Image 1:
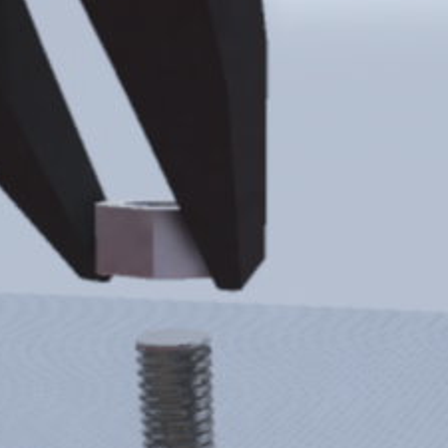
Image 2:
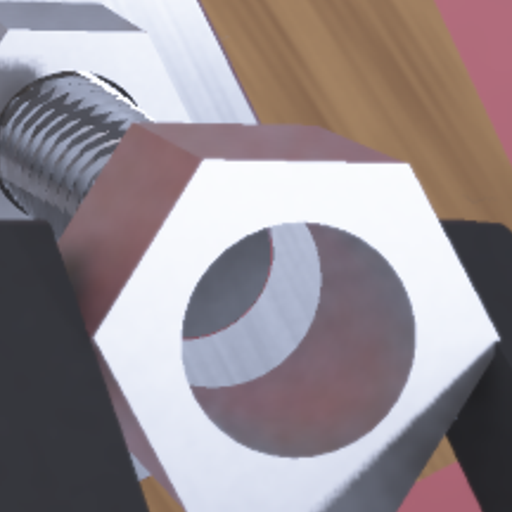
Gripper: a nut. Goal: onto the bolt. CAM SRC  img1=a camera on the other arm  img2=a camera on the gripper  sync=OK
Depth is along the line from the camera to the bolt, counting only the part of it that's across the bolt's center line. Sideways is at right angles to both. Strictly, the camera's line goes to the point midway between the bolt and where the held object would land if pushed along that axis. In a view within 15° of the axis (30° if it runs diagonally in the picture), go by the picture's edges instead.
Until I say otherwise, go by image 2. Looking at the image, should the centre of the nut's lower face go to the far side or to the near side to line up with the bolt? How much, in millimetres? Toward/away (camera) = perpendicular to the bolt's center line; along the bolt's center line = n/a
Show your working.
Image 2: leading end at [215, 281], bolt at [189, 259]
Image 1: leading end at [165, 272], bolt at [172, 336]
Let g be the gap along the axis, d the offset away from image 2's camera, and s the offset downward in image 2
s ≈ -0.1 mm
In image 2 it looks 1.9 mm out along the axis: 0.52 g + 0.85 d = 1.9
In image 1 it looks 9.8 mm out along the axis: 0.97 g - 0.23 d - 0.04 s = 9.8
Solving: g = 9.3 mm, d = -3.4 mm
Final answer: 3.4 mm to the far side
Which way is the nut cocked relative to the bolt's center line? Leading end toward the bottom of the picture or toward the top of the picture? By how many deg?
4 degrees down
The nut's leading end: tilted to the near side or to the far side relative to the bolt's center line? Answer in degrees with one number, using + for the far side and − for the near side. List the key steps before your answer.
If it were straight, the nut would be seen about 32° from end-on
It's seen about 29° from end-on
Its tail end leans 32 - 29 = 3° to the near side, so its leading end points to the far side
Final answer: +3
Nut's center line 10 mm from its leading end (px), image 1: [166, 205]
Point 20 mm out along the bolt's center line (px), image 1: [165, 204]
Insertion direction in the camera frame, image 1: [0.02, 0.93, 0.36]
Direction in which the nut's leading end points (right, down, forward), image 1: [-0.03, 0.96, 0.27]
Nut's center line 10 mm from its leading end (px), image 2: [297, 339]
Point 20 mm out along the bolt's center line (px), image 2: [347, 405]
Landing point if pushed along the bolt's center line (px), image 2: [153, 224]
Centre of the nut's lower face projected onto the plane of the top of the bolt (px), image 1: [169, 331]
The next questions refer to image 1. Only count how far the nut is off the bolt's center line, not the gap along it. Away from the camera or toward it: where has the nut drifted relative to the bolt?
Away from it
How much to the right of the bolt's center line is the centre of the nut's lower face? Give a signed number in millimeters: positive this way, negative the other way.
-0.5
